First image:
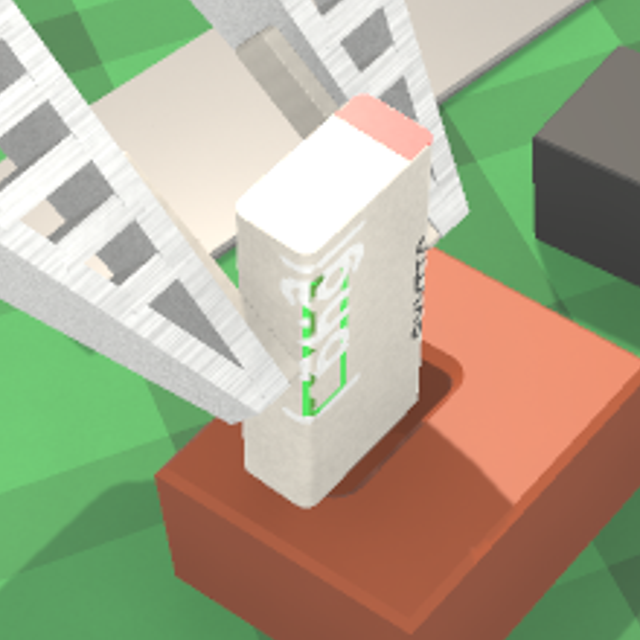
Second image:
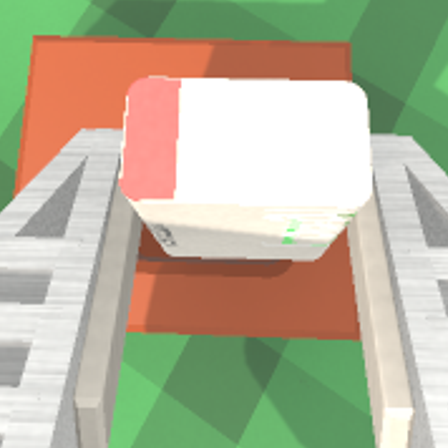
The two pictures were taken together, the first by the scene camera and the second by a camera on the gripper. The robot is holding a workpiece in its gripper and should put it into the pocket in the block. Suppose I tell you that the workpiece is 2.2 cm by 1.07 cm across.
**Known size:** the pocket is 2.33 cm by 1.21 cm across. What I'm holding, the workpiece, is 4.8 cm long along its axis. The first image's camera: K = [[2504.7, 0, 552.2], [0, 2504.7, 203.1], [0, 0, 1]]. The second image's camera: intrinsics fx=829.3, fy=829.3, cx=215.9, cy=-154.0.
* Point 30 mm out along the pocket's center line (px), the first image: (344, 241)
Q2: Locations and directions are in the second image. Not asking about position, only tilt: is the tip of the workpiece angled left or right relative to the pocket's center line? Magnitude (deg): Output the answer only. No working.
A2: 0°
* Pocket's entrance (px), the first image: (362, 409)
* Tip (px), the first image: (332, 429)
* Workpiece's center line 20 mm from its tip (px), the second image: (244, 191)
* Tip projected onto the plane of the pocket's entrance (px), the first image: (333, 439)
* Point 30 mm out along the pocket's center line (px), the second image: (190, 210)
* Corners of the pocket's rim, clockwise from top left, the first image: (262, 448), (384, 329), (460, 372), (339, 494)
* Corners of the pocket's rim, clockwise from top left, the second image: (123, 166), (285, 171), (286, 266), (116, 260)
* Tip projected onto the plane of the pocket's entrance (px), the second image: (243, 215)
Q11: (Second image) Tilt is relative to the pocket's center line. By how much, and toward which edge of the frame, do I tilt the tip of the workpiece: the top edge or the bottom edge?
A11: 7° toward the top edge
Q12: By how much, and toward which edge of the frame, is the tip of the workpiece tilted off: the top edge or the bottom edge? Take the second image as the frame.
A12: 7° toward the bottom edge
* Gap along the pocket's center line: 1.9 mm
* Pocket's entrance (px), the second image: (202, 215)
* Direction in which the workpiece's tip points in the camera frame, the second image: [0.02, 0.52, 0.85]
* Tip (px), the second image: (243, 215)
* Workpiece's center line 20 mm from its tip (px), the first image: (333, 329)
